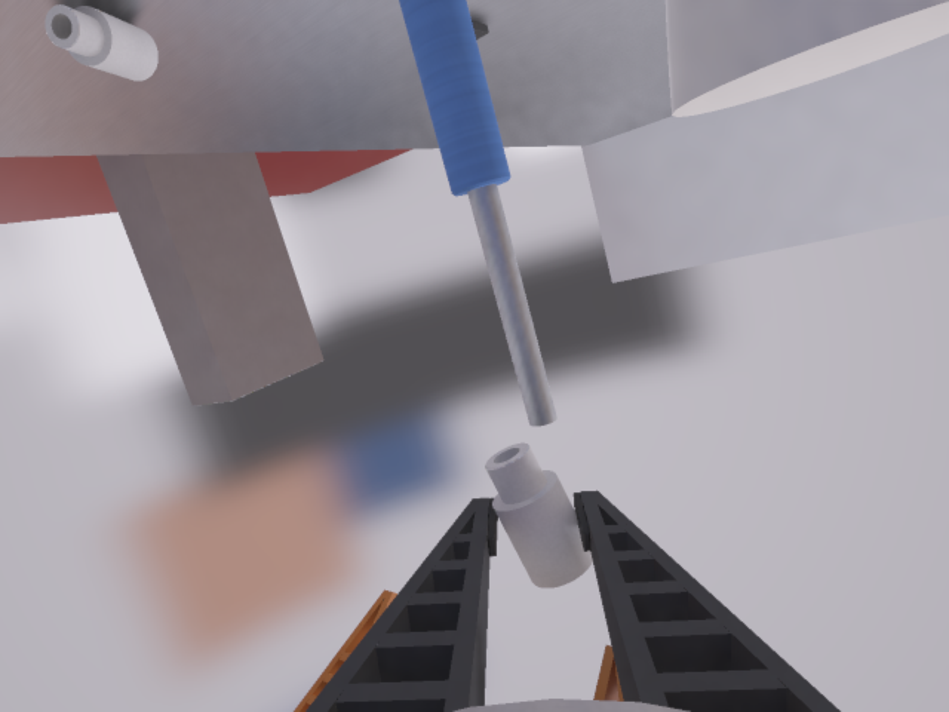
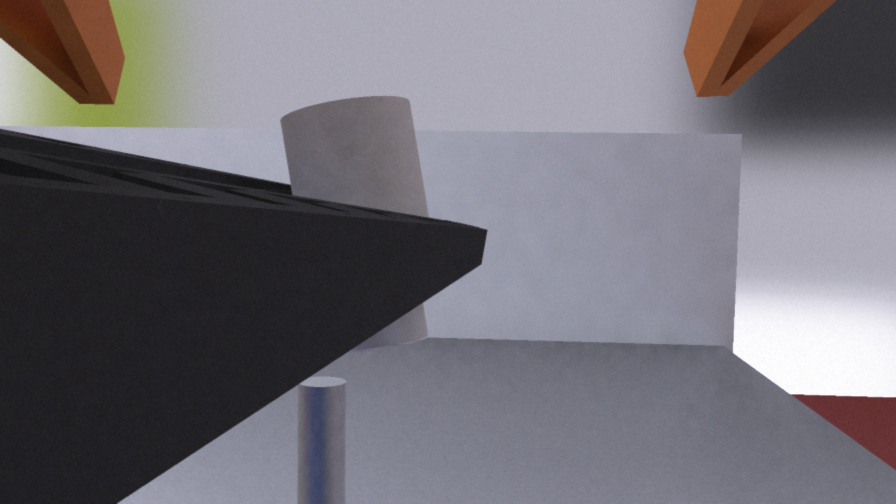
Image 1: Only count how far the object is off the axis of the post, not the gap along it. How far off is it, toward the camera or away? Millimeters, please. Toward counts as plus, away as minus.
-0.7 mm
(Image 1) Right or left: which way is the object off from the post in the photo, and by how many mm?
Left, 11.2 mm
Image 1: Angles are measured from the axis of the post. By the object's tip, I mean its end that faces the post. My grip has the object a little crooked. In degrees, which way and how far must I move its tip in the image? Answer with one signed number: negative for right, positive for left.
-11.1°
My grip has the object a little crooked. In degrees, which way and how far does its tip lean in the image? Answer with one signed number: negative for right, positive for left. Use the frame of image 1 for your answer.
11.1°
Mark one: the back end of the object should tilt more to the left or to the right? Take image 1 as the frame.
left
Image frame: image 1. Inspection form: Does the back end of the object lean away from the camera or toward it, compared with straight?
The back end leans 2.3° toward the camera.
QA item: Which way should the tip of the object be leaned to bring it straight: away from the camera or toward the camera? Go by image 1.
The tip should be leaned 2.3° toward the camera.
